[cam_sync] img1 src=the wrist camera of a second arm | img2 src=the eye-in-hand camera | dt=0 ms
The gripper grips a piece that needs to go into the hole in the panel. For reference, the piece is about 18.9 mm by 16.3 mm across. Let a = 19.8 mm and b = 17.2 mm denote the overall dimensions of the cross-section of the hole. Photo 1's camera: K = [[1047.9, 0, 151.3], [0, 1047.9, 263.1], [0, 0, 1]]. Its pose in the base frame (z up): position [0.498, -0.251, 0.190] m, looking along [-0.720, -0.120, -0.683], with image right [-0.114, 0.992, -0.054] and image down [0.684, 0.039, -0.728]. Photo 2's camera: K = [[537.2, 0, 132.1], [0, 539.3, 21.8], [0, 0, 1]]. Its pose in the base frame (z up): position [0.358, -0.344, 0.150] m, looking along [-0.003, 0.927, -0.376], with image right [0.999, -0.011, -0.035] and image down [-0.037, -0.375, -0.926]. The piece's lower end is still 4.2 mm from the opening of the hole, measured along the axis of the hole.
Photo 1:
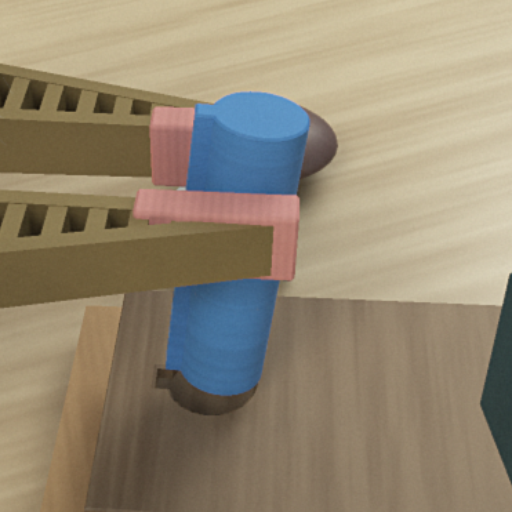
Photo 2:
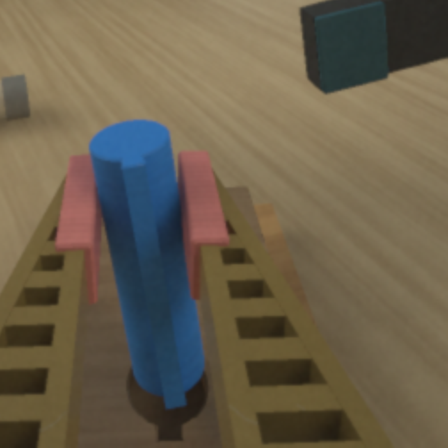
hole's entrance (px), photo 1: [211, 379]
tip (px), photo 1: [220, 367]
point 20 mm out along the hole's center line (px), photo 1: [210, 308]
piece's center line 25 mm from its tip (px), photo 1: [236, 266]
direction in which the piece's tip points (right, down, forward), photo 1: [-0.08, 0.80, 0.60]
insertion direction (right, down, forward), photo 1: [0.05, 0.73, 0.68]
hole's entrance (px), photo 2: [167, 384]
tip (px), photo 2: [168, 363]
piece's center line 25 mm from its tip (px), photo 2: [152, 270]
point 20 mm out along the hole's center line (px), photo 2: [166, 320]
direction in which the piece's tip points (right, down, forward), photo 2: [0.16, 0.95, 0.26]
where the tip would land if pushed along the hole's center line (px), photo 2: [168, 376]
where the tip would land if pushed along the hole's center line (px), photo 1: [220, 381]
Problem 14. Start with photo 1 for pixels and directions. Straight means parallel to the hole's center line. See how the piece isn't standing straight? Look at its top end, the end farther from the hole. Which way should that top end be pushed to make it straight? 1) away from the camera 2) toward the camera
2
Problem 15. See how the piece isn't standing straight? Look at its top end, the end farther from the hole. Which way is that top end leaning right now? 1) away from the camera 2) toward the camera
1
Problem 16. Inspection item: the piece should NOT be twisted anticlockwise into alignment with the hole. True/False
True
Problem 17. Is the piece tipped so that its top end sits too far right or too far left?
right
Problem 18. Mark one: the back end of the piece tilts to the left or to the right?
right
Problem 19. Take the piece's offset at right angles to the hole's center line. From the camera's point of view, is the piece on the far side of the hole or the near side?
The near side
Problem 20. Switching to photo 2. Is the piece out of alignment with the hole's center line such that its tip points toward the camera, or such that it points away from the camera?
toward
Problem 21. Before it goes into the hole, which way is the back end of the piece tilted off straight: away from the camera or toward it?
The back end is tilted 6.5° away from the camera.
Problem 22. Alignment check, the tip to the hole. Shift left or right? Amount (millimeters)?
left, 0.4 mm
